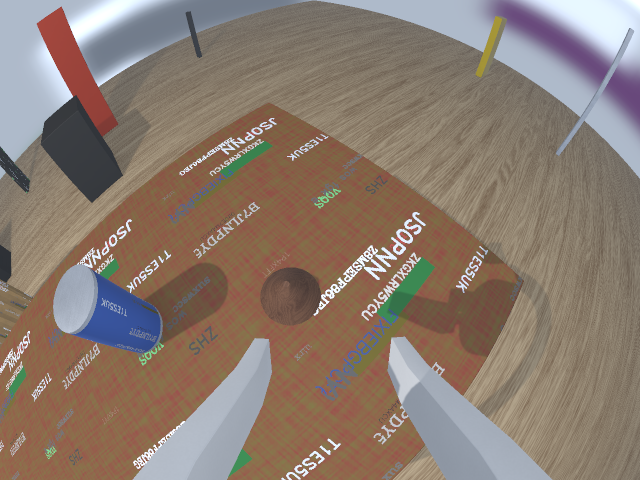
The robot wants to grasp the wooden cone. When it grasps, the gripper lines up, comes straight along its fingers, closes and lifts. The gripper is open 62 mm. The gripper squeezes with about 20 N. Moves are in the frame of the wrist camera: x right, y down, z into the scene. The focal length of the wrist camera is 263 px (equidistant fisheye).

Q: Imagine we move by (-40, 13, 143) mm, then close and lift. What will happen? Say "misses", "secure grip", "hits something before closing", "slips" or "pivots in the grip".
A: slips

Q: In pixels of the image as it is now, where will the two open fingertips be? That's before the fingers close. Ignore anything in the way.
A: (258, 308) and (316, 310)

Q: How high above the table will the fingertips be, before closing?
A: 14 mm

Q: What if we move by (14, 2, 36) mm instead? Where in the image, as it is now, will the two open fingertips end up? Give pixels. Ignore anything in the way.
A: (302, 336) and (396, 333)

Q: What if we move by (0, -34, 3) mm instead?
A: (269, 293) and (391, 292)
